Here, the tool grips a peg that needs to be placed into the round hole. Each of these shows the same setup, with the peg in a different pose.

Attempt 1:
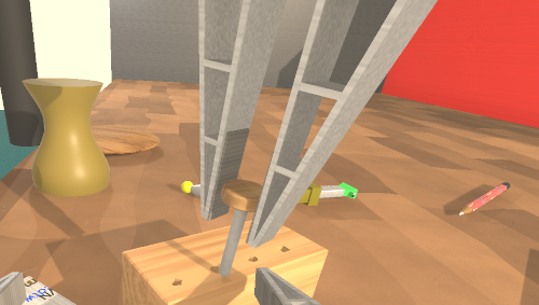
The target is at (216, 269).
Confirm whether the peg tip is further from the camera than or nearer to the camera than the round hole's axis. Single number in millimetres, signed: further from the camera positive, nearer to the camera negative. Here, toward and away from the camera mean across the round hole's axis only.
-3.6

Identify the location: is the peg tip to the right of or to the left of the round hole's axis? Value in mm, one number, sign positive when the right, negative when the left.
2.9

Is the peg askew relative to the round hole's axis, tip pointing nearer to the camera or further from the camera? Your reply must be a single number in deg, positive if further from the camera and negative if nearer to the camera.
3

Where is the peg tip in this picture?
(223, 275)

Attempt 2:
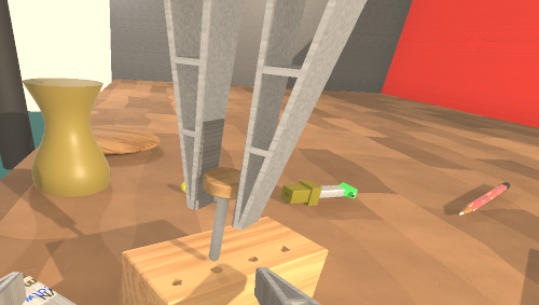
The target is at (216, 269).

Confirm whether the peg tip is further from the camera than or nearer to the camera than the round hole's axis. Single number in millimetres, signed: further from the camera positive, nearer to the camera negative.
3.6

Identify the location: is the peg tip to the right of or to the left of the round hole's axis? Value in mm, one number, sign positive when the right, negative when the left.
-1.7

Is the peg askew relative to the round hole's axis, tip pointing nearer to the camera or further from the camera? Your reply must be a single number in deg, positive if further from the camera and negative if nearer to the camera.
6

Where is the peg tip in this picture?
(213, 260)

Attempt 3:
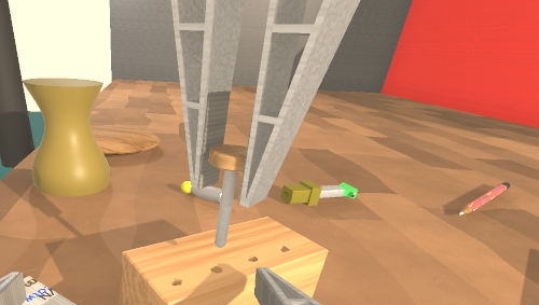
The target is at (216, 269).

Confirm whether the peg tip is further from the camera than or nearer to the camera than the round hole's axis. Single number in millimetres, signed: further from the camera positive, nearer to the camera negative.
-0.2

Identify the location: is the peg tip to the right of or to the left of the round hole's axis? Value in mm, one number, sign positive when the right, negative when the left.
-0.1

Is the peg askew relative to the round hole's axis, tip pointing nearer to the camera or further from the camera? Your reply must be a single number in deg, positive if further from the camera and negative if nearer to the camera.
0

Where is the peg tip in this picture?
(219, 246)

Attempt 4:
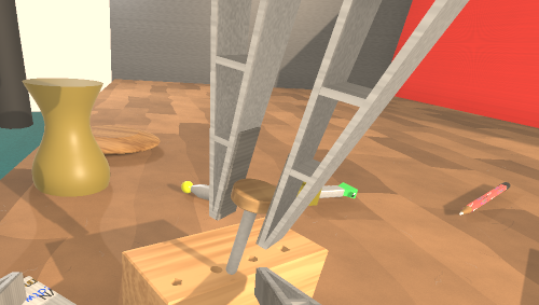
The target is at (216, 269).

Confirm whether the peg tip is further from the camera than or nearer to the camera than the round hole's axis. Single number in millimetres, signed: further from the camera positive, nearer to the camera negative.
-2.5

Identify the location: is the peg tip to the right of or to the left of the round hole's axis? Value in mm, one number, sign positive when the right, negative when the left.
5.5

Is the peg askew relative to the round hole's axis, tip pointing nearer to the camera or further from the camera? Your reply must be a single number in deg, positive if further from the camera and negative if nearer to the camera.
6

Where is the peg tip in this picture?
(230, 273)

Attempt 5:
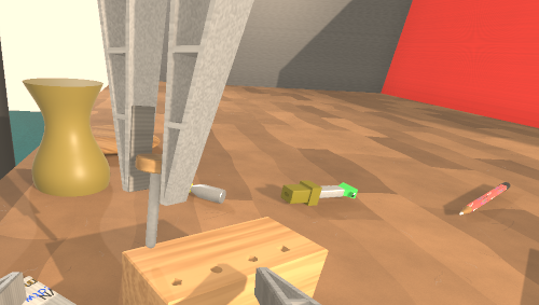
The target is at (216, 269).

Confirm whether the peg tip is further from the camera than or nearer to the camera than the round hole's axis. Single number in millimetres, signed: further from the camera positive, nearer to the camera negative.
5.5

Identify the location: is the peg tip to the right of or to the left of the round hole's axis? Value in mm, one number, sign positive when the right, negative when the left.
-27.1

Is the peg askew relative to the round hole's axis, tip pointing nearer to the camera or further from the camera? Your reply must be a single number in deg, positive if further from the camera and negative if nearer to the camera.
-7

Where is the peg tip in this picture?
(150, 247)

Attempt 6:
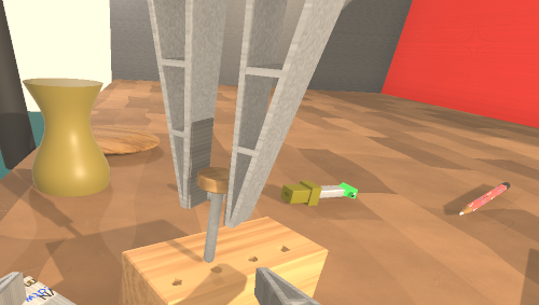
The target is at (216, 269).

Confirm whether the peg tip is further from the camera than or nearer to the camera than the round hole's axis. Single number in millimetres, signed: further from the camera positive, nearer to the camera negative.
2.3

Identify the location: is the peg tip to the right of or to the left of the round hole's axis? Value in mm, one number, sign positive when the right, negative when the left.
-3.6

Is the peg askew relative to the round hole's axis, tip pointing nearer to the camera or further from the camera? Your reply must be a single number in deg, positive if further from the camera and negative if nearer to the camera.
0

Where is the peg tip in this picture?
(208, 261)

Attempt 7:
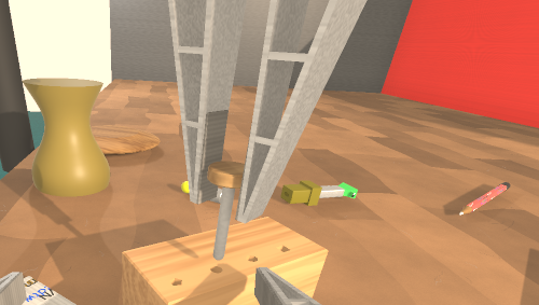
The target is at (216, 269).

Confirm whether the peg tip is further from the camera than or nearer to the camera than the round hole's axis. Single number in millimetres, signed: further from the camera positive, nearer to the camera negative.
0.0

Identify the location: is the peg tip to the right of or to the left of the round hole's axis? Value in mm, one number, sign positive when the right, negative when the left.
0.0

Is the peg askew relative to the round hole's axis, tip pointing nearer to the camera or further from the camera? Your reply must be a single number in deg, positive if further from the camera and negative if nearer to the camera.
0

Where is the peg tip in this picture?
(217, 259)

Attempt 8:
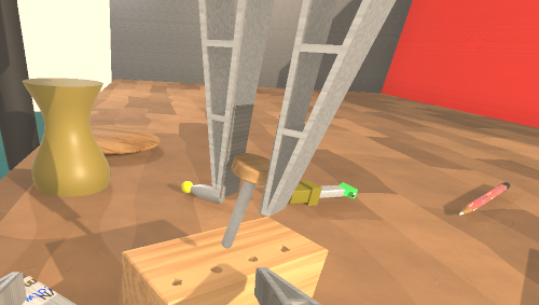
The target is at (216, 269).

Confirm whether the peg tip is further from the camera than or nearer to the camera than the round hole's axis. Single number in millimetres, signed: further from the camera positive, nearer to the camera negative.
6.1

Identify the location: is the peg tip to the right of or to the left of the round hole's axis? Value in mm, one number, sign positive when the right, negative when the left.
2.1

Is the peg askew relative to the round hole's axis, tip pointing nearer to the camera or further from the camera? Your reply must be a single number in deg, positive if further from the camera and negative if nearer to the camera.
5

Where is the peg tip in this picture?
(225, 247)
